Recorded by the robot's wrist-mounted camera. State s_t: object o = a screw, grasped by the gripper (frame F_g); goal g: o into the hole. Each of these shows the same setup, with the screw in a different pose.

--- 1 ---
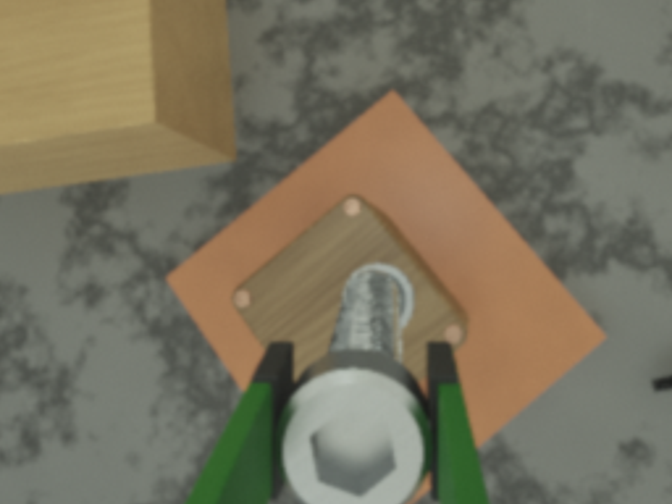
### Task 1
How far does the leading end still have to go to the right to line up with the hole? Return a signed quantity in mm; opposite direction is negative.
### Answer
0
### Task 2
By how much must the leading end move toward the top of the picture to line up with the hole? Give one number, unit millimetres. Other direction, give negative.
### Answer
-2
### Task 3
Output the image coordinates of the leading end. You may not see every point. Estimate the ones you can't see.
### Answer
x=372, y=296

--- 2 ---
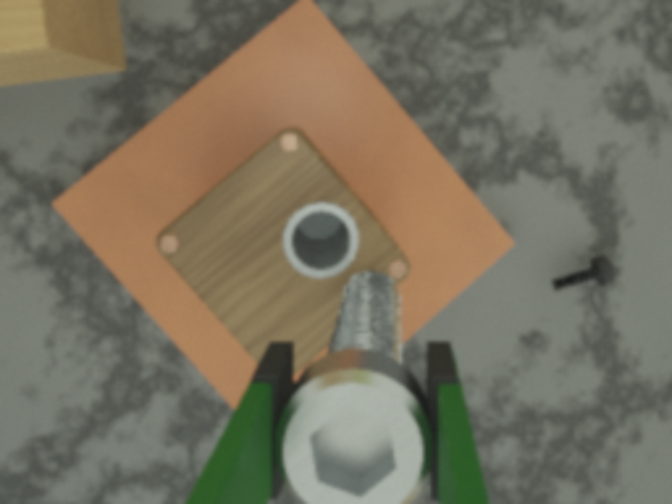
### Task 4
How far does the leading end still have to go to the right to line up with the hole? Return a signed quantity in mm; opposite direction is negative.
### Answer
-18
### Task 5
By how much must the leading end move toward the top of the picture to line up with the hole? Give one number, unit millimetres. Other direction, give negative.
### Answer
19
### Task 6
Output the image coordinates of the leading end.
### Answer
x=372, y=296

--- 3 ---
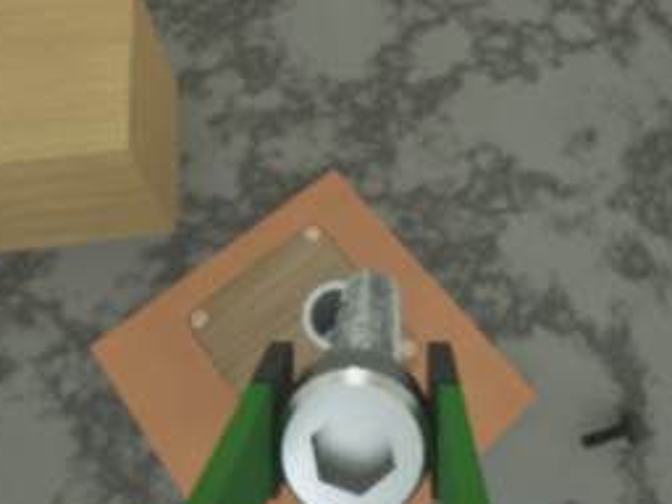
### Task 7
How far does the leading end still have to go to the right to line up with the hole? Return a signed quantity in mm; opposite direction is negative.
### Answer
-13
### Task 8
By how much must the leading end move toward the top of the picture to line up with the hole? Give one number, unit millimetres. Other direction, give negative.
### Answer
1
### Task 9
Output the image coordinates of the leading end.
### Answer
x=372, y=296

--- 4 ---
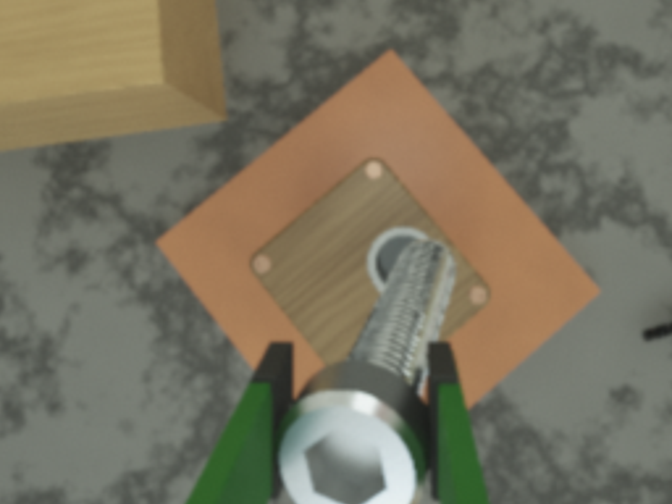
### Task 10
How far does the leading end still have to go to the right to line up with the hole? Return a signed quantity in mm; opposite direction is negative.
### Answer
-8
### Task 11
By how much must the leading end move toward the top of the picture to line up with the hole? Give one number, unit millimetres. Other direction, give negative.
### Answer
0
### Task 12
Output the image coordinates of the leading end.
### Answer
x=428, y=264

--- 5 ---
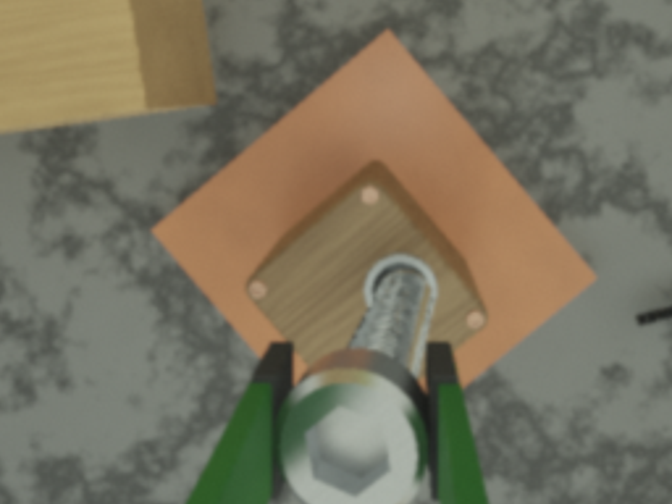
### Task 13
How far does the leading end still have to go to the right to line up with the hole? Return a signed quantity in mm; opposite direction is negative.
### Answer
-2
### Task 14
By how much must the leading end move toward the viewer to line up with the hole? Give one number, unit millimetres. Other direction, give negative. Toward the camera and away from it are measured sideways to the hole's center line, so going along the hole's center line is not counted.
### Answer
-1
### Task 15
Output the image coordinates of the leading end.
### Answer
x=406, y=297

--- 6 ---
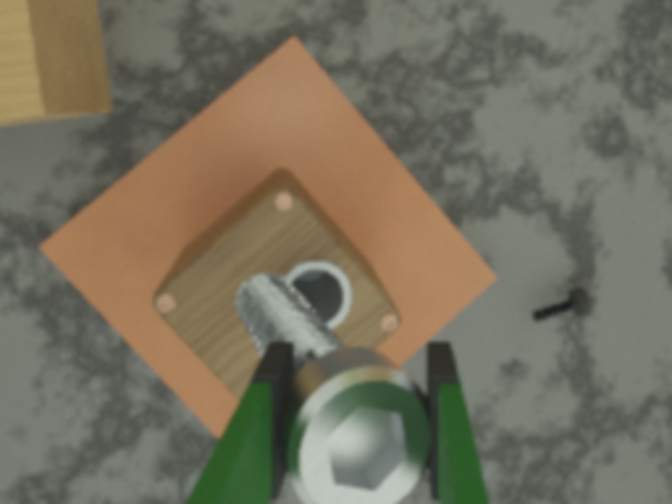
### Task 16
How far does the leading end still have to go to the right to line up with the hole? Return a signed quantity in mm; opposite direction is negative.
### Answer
18
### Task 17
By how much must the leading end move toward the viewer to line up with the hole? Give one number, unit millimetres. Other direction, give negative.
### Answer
-5
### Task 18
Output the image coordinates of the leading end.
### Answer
x=264, y=298

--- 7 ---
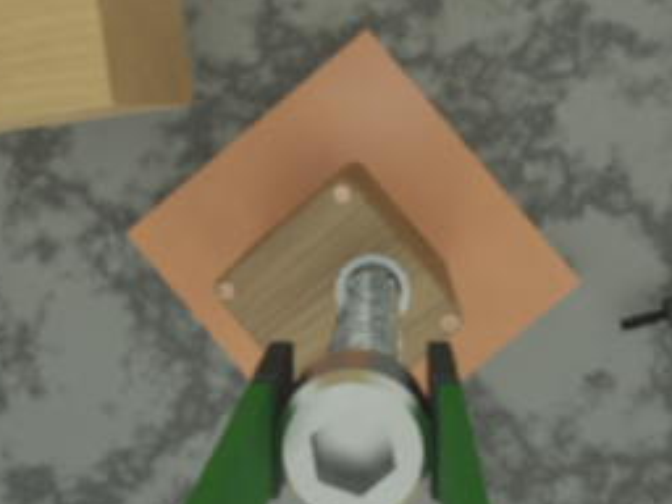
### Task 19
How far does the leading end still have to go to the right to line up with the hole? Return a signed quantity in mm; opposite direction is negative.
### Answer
0
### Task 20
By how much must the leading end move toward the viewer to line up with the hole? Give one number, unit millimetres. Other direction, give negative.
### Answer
0
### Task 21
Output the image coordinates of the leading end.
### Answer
x=372, y=296

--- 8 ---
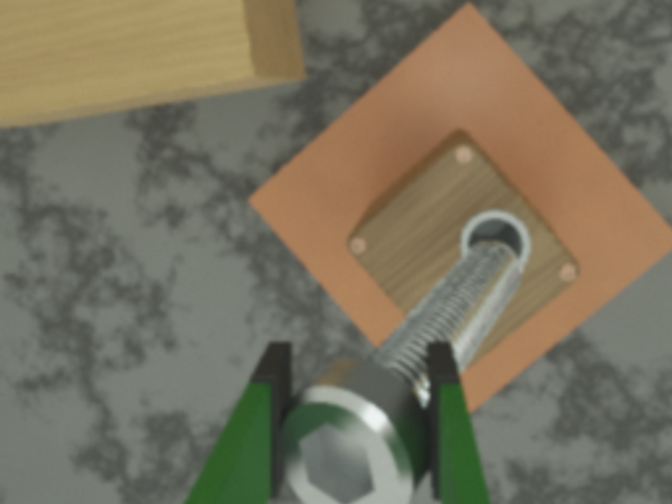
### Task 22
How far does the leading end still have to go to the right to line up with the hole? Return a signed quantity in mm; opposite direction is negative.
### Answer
3
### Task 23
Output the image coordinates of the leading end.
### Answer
x=493, y=267
